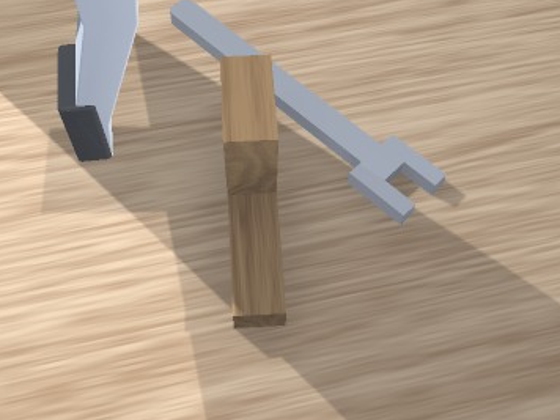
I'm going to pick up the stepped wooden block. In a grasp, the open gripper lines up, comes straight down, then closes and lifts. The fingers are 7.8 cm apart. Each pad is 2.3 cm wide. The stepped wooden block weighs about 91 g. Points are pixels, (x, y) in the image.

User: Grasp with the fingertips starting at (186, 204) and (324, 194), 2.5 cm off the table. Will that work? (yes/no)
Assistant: yes
